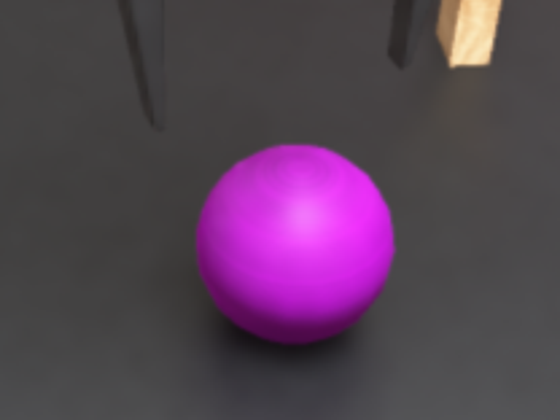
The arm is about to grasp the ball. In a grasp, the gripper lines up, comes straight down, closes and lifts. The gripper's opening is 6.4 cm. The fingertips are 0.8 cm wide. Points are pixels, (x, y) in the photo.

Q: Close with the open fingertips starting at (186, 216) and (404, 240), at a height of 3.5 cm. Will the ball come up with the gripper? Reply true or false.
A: true
